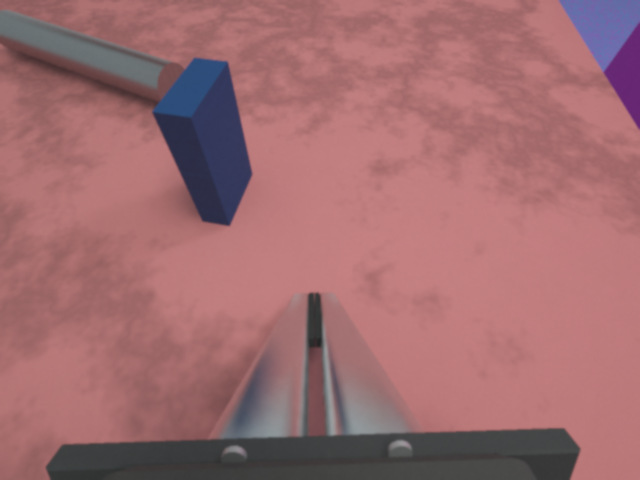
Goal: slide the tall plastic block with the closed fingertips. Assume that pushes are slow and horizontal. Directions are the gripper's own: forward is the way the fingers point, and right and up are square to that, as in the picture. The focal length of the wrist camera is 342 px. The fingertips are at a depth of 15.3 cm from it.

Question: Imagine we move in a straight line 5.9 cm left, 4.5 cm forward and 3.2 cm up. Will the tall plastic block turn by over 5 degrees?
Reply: Yes.
